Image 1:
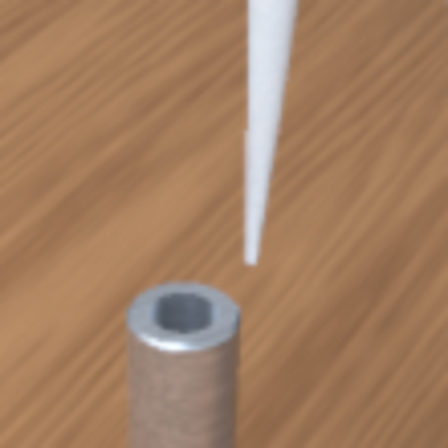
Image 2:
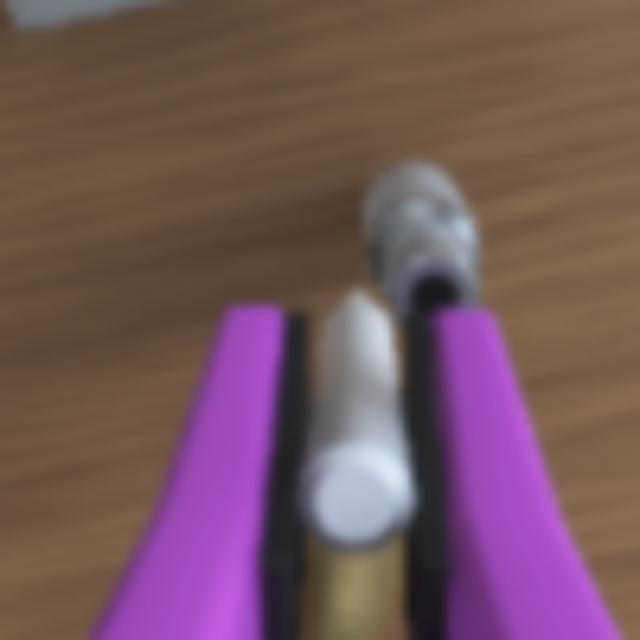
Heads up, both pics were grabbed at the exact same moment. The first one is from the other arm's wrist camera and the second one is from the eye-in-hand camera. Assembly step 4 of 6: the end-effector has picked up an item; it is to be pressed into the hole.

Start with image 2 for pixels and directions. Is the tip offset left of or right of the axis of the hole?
Left
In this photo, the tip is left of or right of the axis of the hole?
Left
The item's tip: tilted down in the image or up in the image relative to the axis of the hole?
Down
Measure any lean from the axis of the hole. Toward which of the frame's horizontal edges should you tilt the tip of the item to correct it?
Toward the top edge
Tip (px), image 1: [251, 260]
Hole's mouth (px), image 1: [183, 312]
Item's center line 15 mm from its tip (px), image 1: [262, 133]
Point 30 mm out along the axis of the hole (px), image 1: [183, 35]
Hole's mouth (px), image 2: [434, 298]
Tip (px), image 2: [357, 293]
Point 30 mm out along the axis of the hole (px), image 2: [445, 344]
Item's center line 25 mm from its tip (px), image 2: [357, 317]
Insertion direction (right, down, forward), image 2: [0.03, -0.21, 0.98]
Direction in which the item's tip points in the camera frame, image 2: [0.02, -0.15, 0.99]
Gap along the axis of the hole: 2 mm
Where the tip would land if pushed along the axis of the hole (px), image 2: [357, 291]
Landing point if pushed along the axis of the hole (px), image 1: [251, 274]
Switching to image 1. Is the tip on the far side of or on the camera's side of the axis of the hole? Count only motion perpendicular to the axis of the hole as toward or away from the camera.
Far side
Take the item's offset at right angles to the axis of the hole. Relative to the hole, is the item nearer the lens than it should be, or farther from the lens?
Farther
